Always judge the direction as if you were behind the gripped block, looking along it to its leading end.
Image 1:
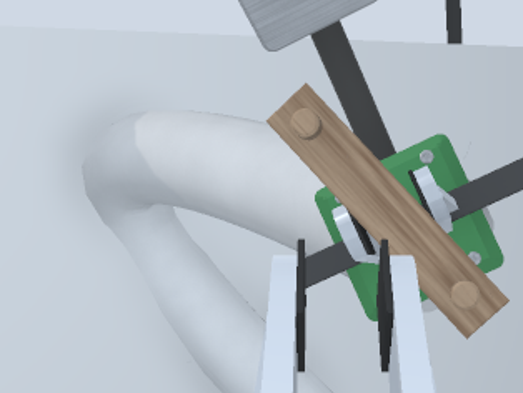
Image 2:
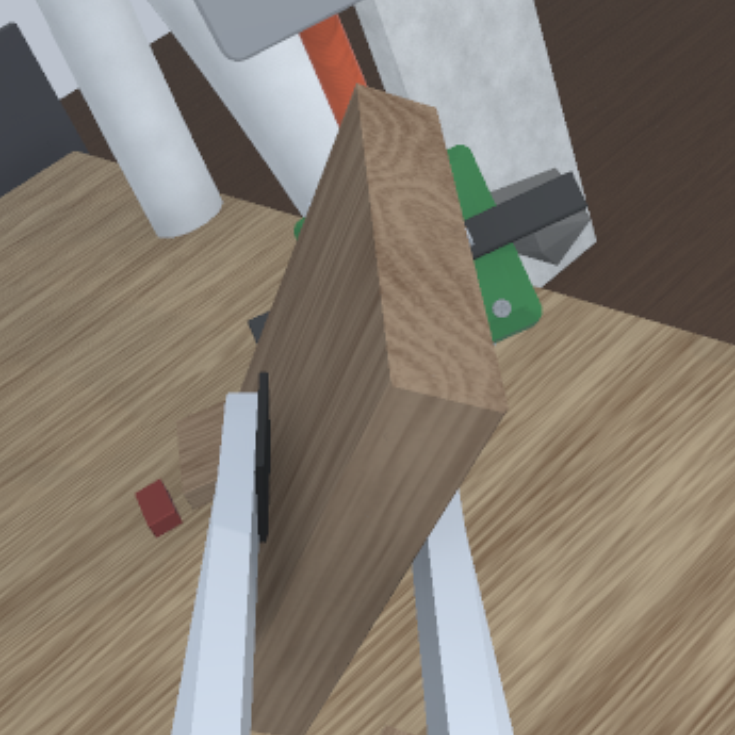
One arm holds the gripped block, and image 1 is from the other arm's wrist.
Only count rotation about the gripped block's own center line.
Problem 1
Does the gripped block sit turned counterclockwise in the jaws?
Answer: No
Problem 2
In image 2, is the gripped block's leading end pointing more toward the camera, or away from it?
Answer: Away
